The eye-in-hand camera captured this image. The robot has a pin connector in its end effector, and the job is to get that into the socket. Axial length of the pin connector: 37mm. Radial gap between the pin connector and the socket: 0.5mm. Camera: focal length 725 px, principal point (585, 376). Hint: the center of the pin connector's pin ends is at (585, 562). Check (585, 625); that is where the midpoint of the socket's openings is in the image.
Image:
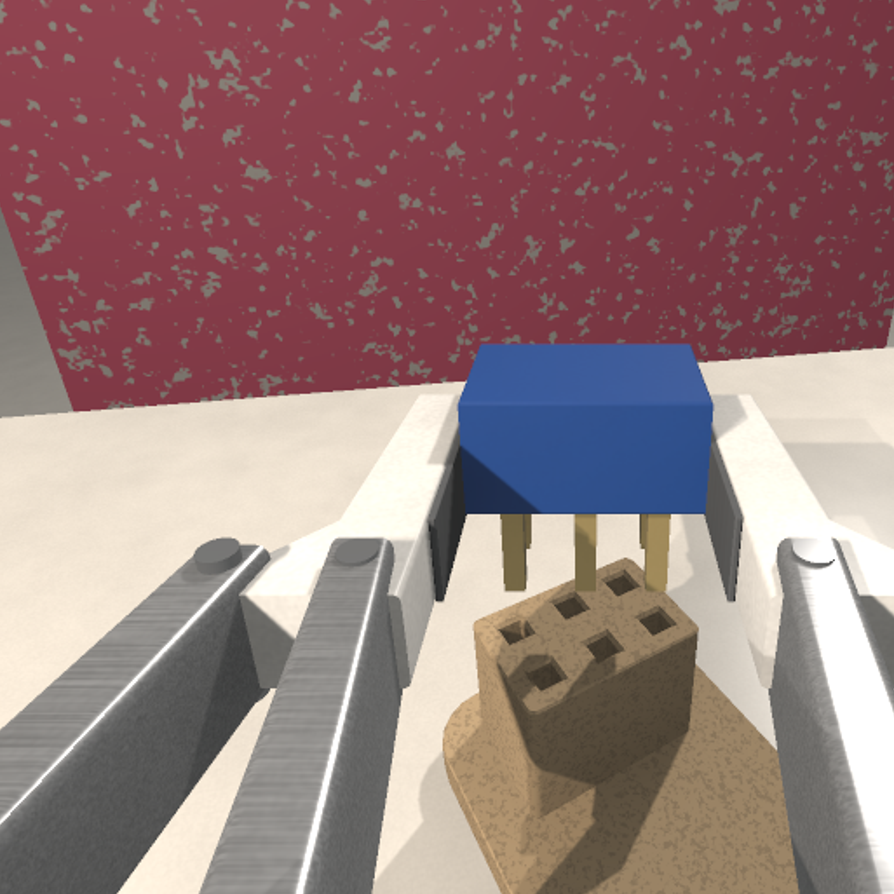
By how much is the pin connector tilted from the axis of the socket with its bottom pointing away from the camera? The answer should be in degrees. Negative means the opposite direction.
-4
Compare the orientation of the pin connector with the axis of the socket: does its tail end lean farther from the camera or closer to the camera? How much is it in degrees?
Farther, 4°
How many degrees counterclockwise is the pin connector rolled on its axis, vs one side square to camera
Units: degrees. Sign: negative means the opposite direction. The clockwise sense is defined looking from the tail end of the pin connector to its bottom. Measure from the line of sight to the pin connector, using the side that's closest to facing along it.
0
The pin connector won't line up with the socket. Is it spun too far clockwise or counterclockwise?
It's spun 32° too far clockwise.
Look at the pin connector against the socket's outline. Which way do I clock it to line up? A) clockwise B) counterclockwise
B
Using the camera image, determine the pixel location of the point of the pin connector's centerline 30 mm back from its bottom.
(585, 412)
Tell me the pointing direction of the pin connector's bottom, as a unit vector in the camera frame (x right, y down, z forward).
[0.00, 0.92, 0.39]
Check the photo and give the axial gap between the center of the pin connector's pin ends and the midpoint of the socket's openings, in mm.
15.3 mm
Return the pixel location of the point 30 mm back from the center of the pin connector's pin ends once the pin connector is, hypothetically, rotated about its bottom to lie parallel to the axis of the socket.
(585, 417)
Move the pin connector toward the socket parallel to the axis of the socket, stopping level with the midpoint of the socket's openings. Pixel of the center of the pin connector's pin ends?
(585, 625)
